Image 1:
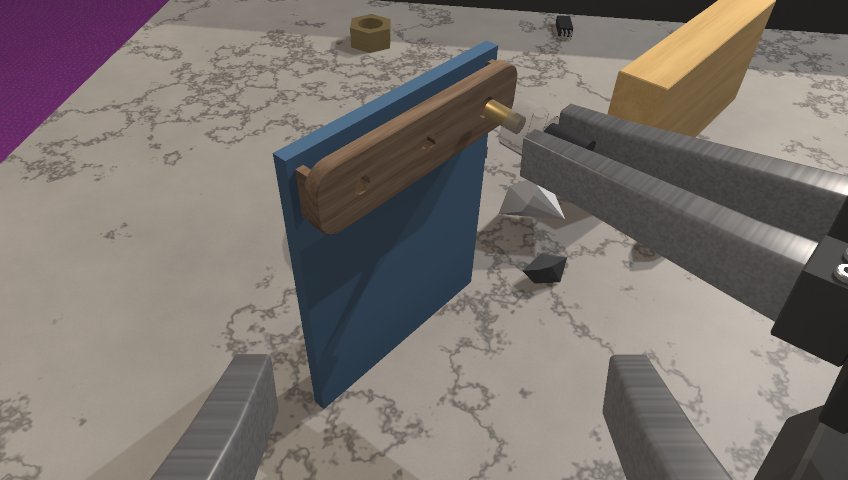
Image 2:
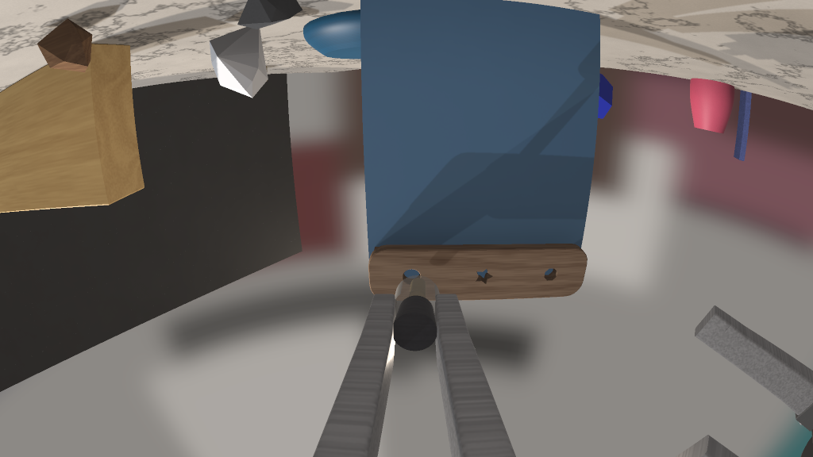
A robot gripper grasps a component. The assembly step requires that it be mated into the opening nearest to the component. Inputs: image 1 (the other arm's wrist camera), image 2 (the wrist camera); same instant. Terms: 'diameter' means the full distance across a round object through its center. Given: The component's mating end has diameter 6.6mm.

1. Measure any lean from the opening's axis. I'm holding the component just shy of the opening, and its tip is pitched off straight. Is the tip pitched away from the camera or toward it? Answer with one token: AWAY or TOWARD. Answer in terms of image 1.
TOWARD
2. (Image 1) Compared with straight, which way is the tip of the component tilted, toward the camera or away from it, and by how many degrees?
Toward the camera, 6°
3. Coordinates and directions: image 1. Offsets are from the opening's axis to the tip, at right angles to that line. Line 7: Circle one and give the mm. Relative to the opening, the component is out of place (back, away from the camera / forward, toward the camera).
Forward, toward the camera, 3.6 mm
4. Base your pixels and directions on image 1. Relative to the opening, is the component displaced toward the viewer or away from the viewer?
Toward the viewer
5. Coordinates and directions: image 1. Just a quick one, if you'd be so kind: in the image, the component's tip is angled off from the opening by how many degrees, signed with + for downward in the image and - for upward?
-4°
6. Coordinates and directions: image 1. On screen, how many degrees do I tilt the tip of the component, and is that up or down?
4°, down
